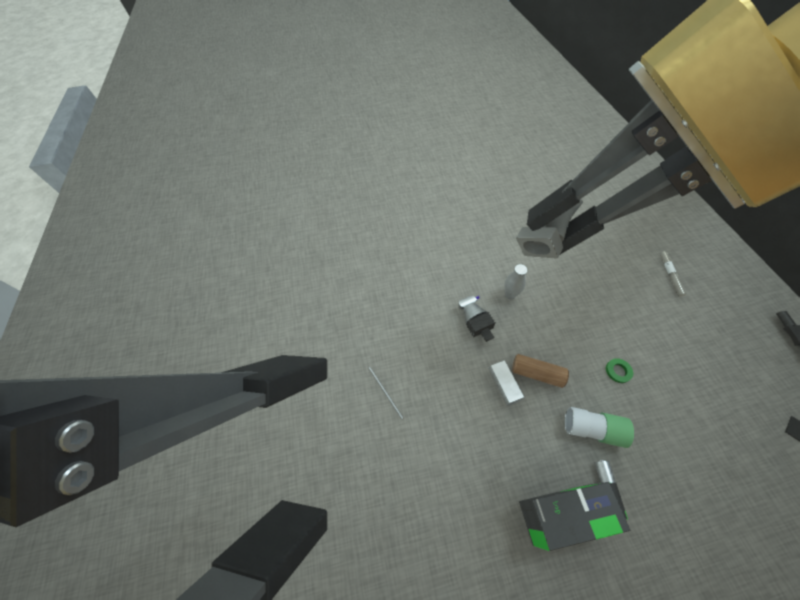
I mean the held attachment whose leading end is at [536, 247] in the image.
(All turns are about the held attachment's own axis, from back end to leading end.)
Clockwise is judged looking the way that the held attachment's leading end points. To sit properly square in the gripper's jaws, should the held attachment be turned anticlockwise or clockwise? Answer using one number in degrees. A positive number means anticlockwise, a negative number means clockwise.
-24
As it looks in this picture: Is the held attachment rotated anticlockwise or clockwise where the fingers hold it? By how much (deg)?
Clockwise, 24 degrees
